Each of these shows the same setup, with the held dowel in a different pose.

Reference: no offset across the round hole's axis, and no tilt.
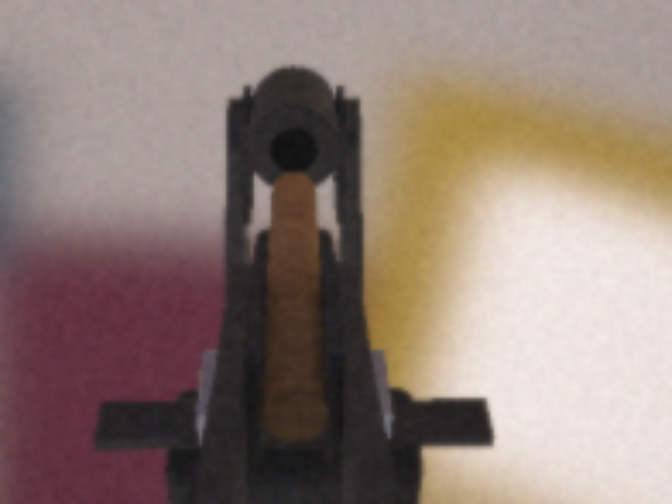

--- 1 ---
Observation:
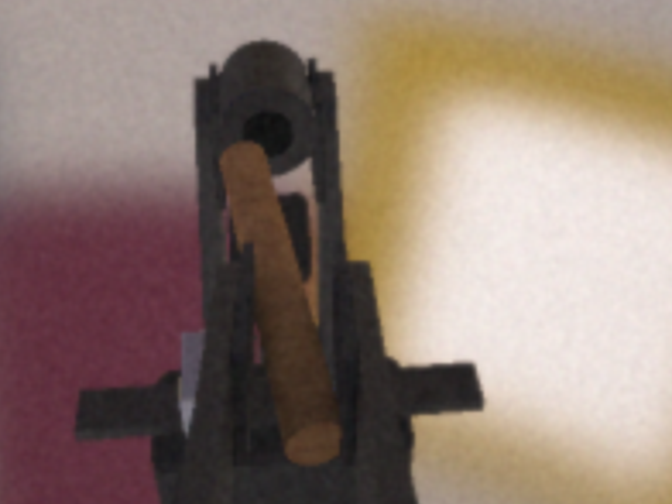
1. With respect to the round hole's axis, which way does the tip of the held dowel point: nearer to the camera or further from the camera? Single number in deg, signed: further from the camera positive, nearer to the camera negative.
-9
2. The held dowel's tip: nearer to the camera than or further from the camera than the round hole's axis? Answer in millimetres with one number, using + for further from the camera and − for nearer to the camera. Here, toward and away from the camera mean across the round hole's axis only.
0
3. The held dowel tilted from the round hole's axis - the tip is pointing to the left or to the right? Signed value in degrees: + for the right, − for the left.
-8
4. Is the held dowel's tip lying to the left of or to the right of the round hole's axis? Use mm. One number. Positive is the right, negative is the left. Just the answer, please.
-5
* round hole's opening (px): [267, 134]
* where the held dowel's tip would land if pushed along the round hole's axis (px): [242, 134]

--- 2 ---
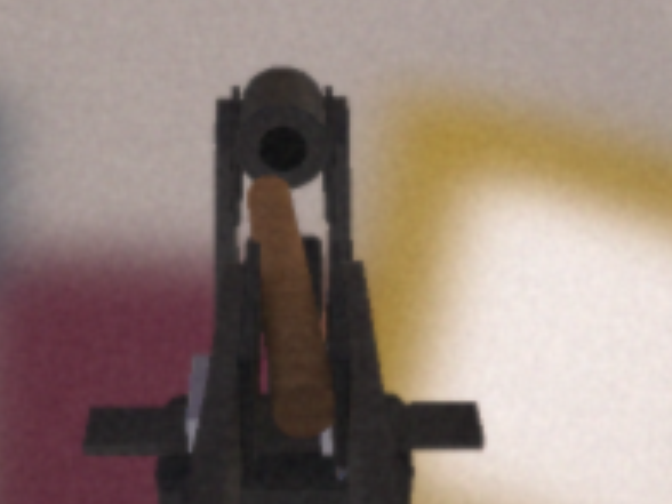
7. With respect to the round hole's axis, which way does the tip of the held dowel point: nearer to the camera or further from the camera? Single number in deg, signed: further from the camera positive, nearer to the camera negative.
0
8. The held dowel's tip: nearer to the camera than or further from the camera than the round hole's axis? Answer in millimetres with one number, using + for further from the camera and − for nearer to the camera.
+1
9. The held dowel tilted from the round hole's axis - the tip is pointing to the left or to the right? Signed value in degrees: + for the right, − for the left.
-5
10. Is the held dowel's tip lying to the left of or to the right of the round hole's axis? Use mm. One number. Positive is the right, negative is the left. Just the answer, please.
-3
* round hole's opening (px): [282, 149]
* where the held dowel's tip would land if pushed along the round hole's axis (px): [269, 154]
